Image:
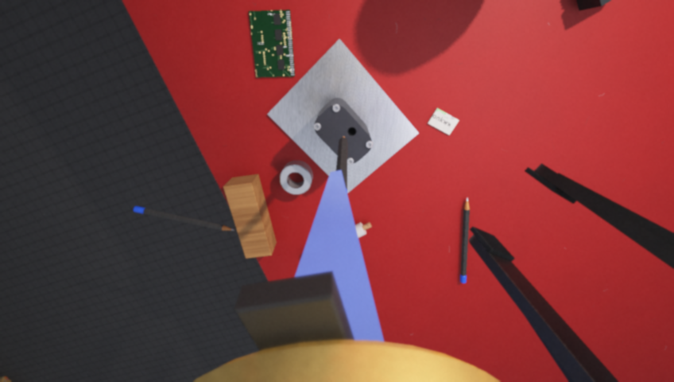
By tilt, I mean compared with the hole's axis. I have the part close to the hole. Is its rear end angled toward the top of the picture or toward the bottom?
Bottom
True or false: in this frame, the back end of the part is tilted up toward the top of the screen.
False
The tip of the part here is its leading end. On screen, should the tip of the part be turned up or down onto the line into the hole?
down
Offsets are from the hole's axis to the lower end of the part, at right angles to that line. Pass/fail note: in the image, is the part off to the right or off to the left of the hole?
Off to the left
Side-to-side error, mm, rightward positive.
-7.8 mm
